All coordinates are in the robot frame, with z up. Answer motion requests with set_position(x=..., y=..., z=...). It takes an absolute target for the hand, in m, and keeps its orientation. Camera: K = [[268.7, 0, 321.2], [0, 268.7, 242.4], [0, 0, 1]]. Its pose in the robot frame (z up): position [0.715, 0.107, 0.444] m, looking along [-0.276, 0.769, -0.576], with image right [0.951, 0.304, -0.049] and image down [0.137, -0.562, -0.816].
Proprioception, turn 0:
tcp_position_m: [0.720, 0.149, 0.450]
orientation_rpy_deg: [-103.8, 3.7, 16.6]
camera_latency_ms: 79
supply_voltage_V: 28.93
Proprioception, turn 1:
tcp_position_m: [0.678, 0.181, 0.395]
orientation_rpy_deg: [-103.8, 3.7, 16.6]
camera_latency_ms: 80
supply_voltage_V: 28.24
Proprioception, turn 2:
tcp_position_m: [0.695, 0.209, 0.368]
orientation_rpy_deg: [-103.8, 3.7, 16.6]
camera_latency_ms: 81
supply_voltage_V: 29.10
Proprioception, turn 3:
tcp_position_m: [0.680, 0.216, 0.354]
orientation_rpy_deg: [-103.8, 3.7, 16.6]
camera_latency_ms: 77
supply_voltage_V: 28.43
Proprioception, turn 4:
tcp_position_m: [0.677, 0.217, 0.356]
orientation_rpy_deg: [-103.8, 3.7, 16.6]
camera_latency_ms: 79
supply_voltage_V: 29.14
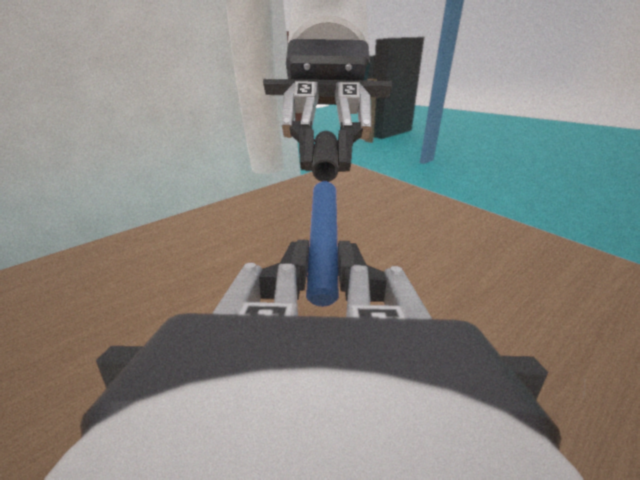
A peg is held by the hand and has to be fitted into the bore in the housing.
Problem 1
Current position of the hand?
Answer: [0.677, 0.217, 0.356]
